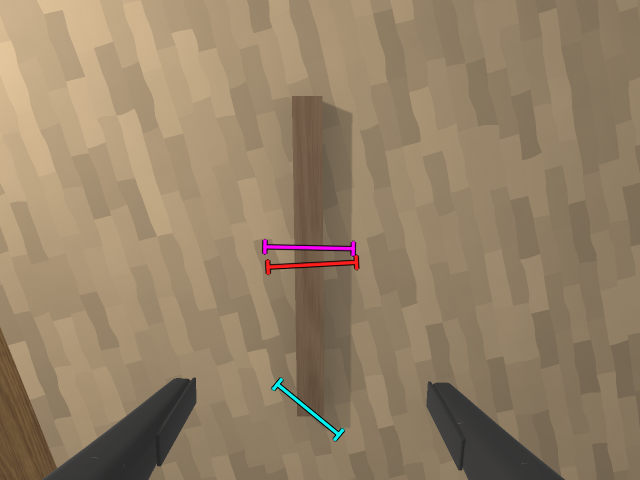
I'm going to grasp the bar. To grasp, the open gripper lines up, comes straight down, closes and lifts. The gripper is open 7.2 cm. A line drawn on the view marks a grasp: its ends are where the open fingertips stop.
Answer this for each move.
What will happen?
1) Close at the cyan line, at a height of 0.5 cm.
A finger catches its edge, and pushes it aside.
